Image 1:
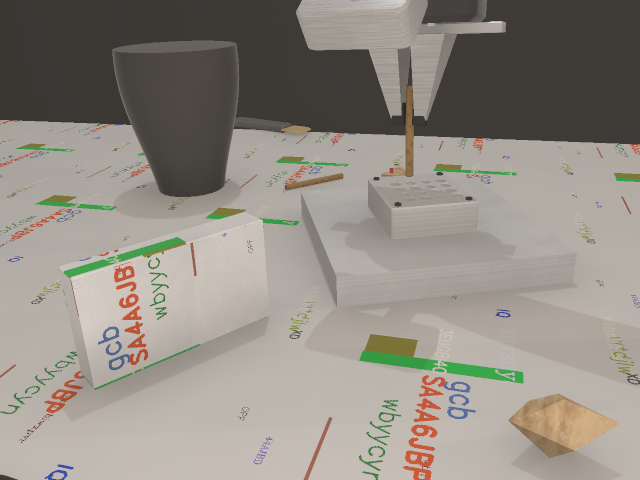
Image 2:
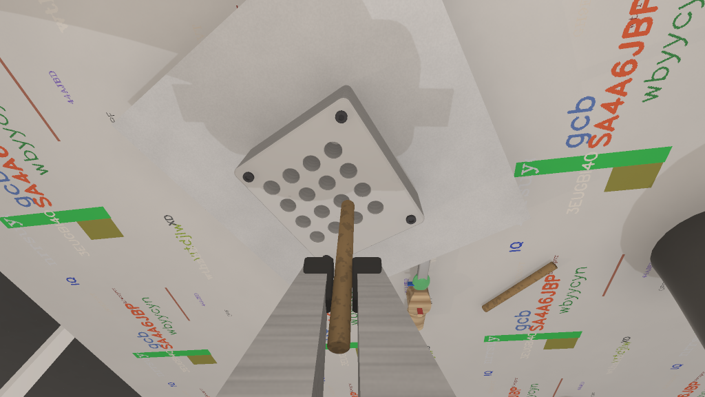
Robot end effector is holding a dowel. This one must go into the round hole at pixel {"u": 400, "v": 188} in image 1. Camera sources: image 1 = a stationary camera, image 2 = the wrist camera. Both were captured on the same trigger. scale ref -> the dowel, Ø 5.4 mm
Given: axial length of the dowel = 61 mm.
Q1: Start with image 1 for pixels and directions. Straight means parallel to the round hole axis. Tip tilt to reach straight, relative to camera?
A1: 2° toward the camera.
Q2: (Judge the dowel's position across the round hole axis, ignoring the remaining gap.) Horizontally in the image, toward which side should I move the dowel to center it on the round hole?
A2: The left.
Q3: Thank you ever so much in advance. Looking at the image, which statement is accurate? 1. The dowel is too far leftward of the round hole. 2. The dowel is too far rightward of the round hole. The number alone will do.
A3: 2
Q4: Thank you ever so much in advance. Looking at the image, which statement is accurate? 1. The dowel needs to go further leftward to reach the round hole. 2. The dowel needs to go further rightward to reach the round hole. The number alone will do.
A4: 1
